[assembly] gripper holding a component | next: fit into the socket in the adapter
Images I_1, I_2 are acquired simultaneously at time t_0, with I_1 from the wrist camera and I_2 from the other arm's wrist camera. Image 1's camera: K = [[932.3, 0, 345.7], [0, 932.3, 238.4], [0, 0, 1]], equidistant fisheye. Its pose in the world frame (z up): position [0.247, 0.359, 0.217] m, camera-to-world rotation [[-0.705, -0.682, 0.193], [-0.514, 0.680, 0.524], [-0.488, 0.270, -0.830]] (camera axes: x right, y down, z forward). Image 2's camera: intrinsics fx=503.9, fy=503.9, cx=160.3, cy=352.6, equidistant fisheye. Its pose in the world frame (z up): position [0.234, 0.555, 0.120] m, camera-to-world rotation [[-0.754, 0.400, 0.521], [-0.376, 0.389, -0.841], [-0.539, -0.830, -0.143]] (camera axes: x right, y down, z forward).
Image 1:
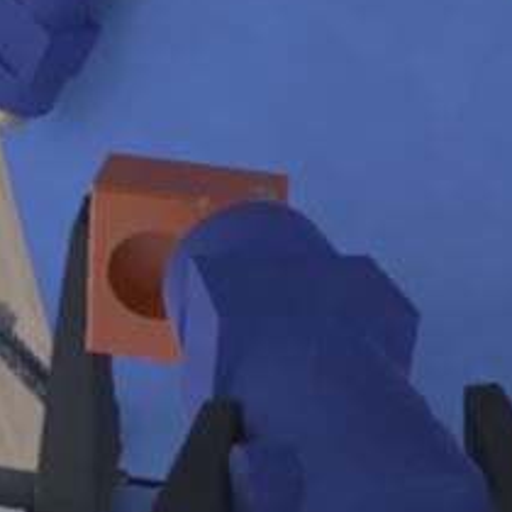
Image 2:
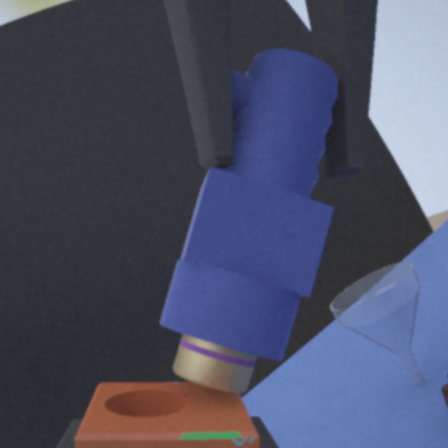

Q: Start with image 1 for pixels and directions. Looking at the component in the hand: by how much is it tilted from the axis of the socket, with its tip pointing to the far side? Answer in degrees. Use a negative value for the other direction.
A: 8
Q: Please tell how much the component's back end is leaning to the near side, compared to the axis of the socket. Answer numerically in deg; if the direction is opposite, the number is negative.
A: 8
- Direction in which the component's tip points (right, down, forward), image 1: [-0.33, -0.37, 0.87]
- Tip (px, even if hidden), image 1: [237, 260]
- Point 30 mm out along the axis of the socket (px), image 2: [143, 264]
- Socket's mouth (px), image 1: [156, 276]
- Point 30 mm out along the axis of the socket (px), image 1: [127, 370]
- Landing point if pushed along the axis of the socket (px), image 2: [208, 392]
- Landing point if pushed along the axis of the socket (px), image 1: [238, 253]
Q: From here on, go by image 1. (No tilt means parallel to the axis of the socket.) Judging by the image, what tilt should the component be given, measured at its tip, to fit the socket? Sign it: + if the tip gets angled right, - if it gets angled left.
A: 16°
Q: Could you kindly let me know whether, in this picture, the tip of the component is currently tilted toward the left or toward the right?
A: The tip is tilted toward the left.
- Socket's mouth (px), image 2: [146, 402]
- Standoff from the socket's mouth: 2.7 mm
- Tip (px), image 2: [209, 381]
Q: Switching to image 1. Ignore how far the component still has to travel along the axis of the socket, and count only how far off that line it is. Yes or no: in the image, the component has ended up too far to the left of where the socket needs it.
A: No
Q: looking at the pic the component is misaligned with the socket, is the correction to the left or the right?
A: to the left
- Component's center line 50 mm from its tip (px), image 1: [325, 412]
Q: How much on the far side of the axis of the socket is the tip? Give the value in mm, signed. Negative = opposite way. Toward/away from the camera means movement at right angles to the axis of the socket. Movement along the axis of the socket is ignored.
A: -8.6
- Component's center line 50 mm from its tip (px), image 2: [268, 175]
